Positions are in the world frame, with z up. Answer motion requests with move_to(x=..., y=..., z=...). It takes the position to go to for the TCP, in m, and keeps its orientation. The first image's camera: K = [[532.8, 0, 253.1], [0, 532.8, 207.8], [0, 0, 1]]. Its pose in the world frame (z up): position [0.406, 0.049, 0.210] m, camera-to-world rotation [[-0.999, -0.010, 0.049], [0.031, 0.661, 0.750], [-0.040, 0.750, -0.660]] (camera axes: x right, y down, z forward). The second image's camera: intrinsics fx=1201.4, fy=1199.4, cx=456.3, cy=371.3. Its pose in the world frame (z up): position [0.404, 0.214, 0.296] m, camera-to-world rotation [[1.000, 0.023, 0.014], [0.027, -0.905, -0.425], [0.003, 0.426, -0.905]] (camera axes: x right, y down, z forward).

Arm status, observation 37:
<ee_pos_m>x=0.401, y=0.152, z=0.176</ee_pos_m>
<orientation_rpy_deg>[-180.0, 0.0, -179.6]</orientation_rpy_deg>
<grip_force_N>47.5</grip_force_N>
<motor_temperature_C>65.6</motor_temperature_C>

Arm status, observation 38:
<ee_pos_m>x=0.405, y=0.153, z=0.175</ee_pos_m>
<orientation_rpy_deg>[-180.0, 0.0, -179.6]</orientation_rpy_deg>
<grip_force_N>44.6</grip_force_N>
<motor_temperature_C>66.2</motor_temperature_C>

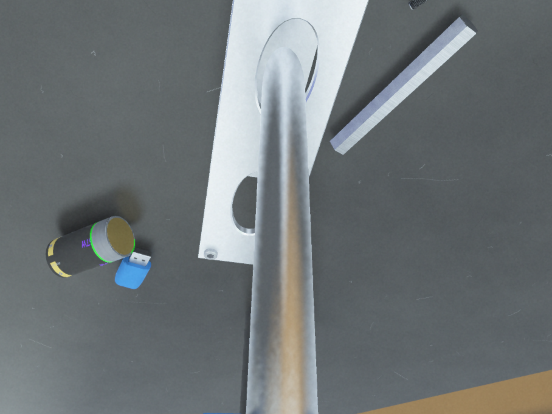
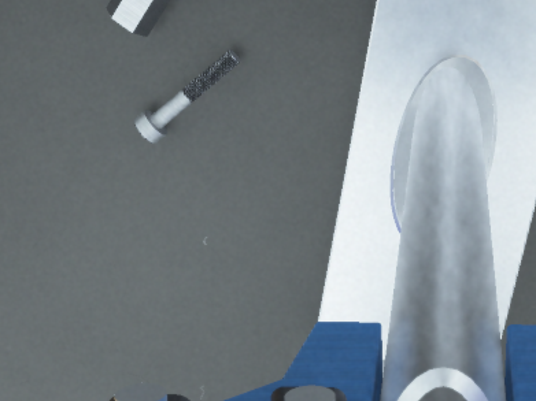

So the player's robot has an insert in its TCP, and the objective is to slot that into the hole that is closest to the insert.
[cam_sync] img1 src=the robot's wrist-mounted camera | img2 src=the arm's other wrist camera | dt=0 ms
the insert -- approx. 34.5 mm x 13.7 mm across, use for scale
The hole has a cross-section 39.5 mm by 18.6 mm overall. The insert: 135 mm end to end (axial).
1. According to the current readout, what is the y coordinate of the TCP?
0.153
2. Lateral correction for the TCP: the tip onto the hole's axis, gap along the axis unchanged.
move_to(x=0.404, y=0.151, z=0.175)
